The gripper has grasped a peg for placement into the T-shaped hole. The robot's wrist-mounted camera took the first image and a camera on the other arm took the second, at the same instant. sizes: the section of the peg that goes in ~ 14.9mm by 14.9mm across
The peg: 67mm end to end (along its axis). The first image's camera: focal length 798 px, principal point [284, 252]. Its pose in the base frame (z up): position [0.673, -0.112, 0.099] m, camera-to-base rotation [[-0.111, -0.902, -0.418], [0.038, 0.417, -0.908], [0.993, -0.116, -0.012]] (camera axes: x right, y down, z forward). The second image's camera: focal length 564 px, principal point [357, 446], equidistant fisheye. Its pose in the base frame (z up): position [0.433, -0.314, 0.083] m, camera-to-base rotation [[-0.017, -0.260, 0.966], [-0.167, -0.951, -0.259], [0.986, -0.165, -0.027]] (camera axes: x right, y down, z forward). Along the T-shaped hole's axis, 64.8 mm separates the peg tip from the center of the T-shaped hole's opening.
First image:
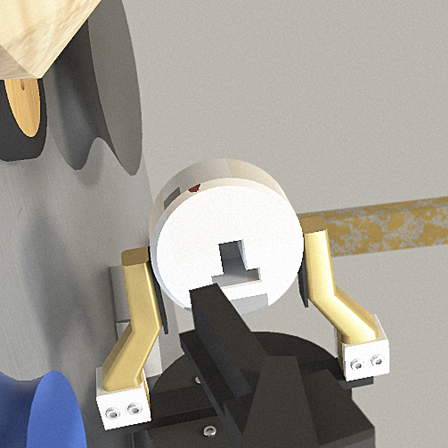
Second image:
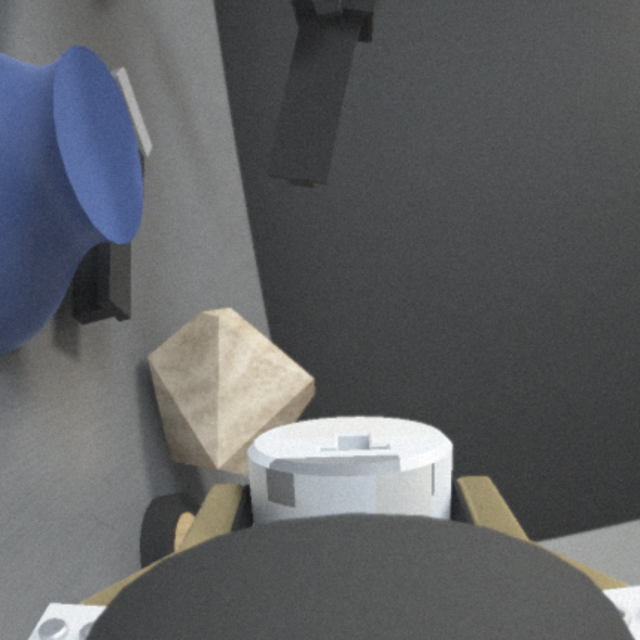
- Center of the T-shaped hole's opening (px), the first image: [233, 264]
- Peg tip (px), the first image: [206, 313]
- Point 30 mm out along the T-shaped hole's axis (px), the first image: [245, 306]
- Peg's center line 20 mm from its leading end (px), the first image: [233, 355]
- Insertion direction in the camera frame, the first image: [-0.18, -0.40, 0.90]
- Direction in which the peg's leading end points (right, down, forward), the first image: [-0.38, -0.40, 0.83]
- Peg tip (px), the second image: [300, 182]
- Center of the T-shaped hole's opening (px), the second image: [353, 441]
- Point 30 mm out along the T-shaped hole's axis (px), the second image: [349, 313]
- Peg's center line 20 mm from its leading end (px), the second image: [314, 111]
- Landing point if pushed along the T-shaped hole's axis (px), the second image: [308, 424]
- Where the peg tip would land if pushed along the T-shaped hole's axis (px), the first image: [188, 217]

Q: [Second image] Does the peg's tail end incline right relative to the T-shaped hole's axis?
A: Yes

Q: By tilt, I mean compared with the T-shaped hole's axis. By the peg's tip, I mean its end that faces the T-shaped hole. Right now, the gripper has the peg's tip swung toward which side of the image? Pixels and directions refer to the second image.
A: Left

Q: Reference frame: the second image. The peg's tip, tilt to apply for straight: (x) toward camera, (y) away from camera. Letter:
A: x

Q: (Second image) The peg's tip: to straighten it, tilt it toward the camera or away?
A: Toward, by 4°.

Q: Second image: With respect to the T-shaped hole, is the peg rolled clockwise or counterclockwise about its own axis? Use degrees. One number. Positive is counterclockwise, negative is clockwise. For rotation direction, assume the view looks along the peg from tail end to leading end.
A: -1

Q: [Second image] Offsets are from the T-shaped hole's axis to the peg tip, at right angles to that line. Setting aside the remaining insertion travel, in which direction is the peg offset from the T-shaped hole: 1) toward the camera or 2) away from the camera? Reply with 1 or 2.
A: 2
